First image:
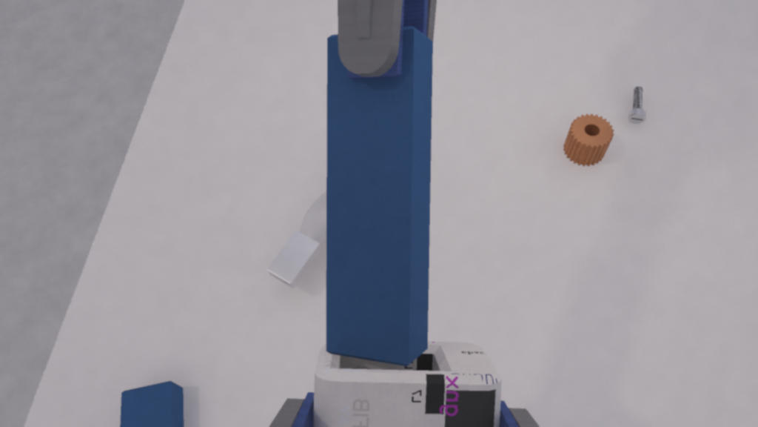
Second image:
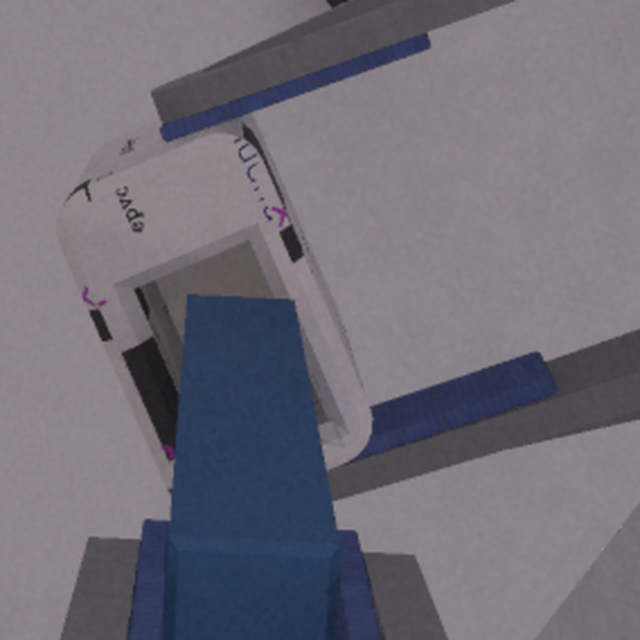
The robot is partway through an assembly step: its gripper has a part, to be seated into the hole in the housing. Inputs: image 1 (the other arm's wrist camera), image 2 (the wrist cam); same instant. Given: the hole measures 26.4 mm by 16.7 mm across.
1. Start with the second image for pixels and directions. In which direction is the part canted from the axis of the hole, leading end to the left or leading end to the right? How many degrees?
0°
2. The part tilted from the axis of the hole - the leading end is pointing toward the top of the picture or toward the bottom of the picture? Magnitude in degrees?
up, 1°
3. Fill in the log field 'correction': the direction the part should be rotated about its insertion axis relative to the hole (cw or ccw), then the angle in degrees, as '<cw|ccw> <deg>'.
ccw 26
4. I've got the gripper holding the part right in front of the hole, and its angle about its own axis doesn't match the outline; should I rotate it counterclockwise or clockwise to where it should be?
Rotate it 26° counterclockwise.
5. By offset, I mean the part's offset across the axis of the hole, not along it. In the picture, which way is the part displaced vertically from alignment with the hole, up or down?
Down
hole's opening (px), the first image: (389, 355)
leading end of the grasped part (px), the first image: (377, 353)
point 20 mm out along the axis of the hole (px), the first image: (391, 281)
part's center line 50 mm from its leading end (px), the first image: (379, 165)
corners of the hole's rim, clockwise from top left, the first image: (341, 344), (434, 346), (442, 368), (338, 365)
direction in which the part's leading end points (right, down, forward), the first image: [-0.01, 1.00, 0.07]
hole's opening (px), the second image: (231, 359)
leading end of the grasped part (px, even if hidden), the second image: (236, 383)
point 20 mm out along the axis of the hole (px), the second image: (232, 401)
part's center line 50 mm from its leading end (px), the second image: (242, 529)
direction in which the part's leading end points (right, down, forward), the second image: [0.03, -0.06, 1.00]
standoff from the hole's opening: 0.4 mm
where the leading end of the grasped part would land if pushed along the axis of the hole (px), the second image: (236, 382)
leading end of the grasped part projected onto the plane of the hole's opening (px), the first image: (377, 354)
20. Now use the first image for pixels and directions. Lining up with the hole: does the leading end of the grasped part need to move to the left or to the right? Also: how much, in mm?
right, 3.2 mm
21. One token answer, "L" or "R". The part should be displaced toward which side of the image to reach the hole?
R
